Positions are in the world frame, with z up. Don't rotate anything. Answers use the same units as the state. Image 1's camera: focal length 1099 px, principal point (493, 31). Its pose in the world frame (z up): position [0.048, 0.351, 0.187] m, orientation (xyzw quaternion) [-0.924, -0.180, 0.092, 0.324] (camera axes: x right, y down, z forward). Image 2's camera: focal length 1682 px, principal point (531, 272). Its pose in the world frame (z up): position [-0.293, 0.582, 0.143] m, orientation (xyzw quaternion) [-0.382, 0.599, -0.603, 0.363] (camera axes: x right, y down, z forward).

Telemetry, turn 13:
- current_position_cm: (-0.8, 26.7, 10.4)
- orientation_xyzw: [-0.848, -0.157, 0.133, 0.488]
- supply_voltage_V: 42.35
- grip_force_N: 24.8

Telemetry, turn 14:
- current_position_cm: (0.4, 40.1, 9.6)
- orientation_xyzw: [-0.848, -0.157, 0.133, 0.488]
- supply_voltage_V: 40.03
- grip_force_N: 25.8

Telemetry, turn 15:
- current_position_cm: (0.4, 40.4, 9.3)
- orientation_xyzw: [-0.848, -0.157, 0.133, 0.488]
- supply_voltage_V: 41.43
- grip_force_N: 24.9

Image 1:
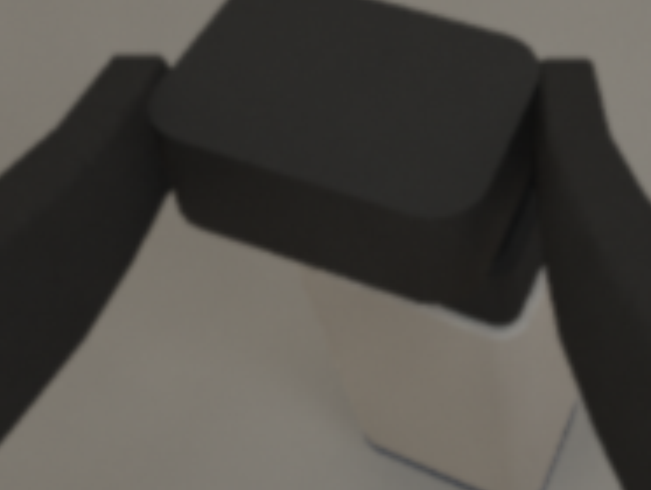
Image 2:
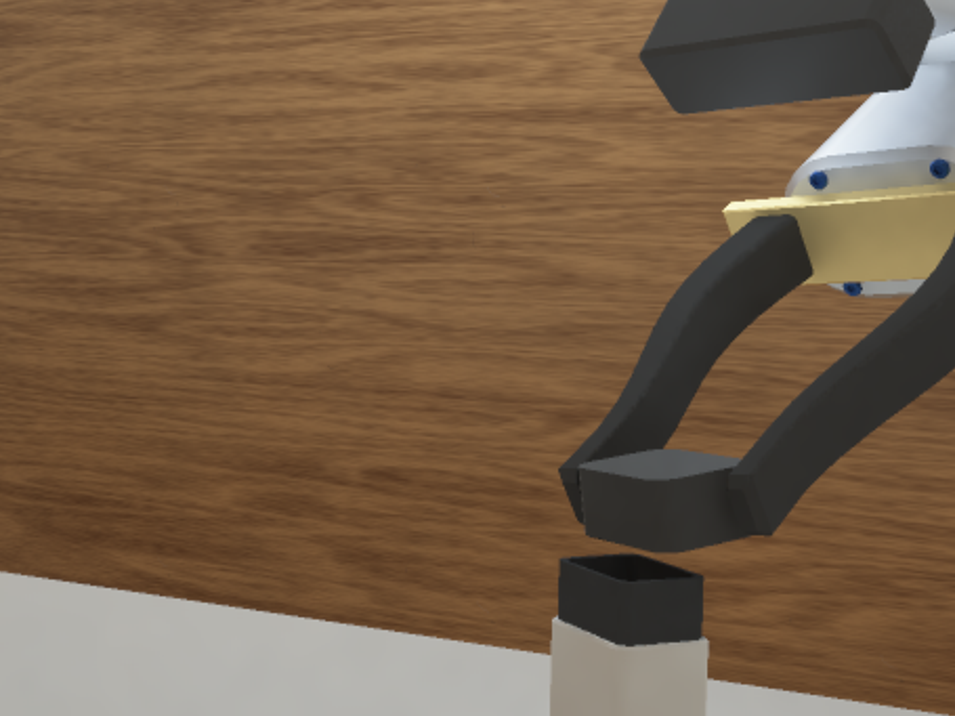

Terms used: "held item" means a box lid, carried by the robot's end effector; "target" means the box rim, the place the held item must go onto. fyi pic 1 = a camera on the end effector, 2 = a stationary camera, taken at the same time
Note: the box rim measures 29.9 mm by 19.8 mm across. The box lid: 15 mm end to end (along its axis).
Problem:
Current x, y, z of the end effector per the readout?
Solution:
(0.4, 40.4, 9.3)
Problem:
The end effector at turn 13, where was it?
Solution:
(-0.8, 26.7, 10.4)
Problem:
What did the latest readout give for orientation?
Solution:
[-0.848, -0.157, 0.133, 0.488]
